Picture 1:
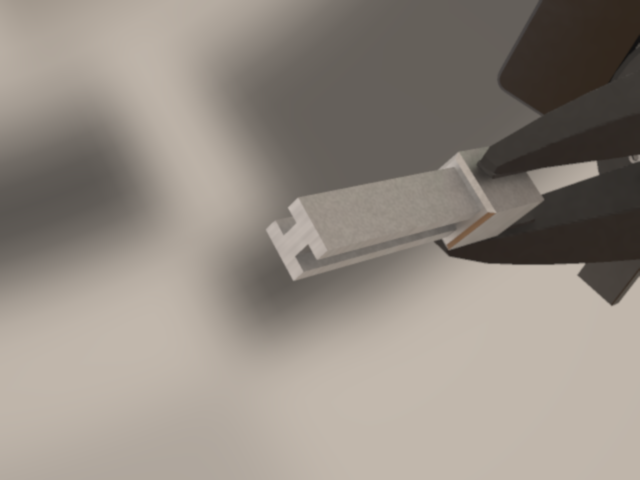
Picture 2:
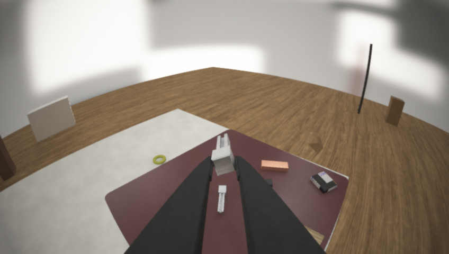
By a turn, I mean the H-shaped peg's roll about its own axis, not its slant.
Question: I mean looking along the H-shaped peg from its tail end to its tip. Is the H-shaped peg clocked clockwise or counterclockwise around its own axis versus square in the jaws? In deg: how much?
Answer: 18.3 deg counterclockwise
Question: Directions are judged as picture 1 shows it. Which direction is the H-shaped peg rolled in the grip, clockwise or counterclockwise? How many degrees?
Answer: 18.3 deg clockwise
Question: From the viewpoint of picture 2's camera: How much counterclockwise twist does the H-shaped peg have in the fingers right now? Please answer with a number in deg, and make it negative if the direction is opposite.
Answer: 18.3
